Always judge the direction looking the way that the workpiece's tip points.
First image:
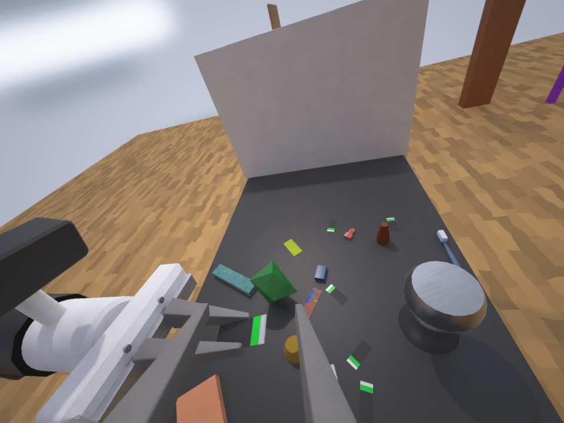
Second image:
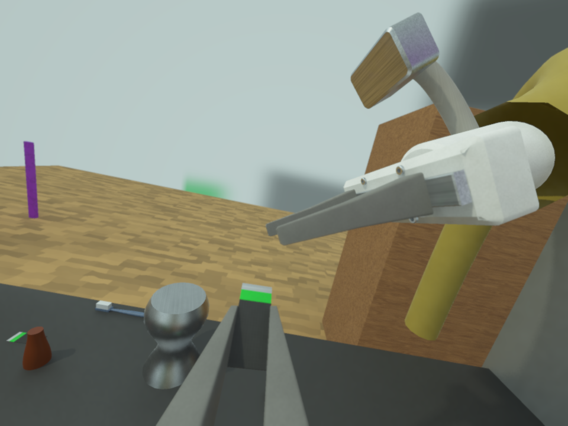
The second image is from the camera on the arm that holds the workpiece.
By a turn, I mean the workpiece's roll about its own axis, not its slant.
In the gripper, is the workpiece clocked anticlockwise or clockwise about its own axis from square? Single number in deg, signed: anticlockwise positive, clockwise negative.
-11.7
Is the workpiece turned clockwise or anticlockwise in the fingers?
Clockwise
